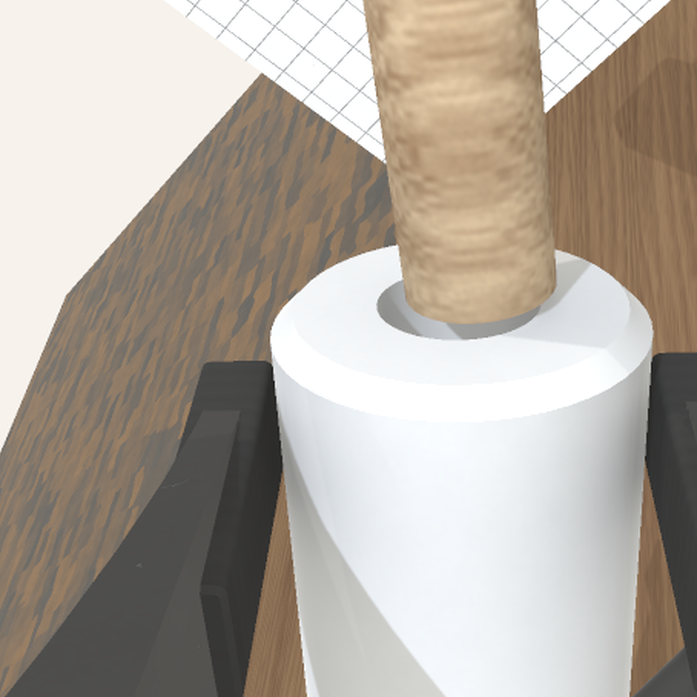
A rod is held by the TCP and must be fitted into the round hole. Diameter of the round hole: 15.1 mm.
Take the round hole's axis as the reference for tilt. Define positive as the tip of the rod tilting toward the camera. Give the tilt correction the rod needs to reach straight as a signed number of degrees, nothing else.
1.9
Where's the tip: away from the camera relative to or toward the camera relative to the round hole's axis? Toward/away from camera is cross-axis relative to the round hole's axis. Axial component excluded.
away
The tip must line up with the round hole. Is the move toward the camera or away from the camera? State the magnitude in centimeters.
0.10 cm toward
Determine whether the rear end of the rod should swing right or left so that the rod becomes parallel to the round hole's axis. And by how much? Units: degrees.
5.1 deg right
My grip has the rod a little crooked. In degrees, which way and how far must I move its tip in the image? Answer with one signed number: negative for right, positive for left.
5.1°
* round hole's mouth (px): [458, 302]
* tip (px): [480, 286]
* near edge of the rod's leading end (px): [482, 323]
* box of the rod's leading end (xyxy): [405, 253, 556, 323]
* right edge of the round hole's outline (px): [541, 301]
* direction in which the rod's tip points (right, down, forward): [0.11, 0.84, 0.53]
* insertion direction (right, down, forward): [0.02, 0.86, 0.51]
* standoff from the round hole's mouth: 0.11 cm
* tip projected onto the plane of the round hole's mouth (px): [480, 297]
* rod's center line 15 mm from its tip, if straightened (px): [479, 128]
